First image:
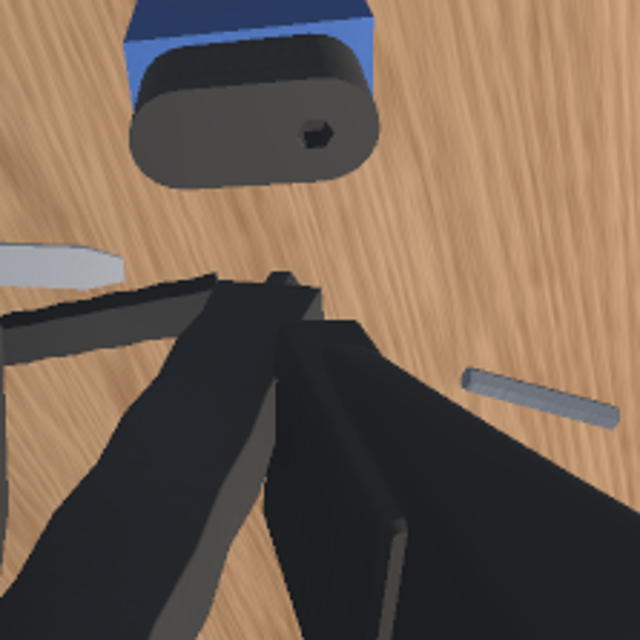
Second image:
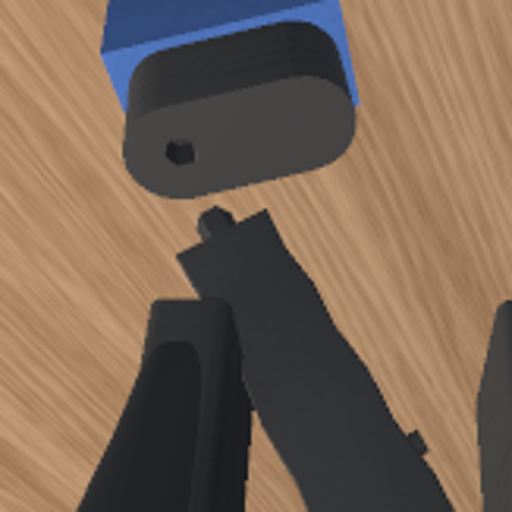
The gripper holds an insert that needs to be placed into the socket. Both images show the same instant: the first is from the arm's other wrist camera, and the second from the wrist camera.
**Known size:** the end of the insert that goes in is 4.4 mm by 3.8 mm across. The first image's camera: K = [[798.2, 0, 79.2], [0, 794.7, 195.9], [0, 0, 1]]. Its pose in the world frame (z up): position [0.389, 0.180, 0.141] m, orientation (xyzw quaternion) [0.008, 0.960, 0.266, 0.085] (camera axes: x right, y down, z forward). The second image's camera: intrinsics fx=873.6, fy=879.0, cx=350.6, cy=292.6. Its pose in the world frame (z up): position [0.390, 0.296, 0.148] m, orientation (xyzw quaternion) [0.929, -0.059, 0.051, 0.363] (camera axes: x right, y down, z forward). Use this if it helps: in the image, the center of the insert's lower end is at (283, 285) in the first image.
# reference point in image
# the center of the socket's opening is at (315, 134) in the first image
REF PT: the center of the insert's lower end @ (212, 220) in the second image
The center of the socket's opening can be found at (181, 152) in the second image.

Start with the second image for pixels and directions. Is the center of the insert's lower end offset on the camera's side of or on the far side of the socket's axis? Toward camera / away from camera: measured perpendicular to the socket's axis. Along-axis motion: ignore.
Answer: Camera's side

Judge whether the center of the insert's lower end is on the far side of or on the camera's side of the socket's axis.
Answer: Camera's side
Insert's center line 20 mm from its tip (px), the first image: (226, 388)
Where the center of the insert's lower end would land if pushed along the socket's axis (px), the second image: (208, 106)
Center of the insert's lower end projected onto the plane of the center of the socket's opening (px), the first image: (273, 175)
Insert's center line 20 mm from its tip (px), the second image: (282, 342)
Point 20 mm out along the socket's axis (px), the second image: (180, 241)
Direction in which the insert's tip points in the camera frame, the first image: [0.47, -0.38, 0.80]

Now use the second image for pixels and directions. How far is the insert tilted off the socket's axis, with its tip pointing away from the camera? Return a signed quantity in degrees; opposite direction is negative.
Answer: -3

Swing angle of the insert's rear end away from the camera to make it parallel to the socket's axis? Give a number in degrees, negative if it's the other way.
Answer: -3
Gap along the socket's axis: 25 mm
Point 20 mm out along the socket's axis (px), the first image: (331, 213)

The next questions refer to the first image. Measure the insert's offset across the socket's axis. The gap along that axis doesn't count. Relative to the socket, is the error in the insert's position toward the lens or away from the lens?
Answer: Away from the lens
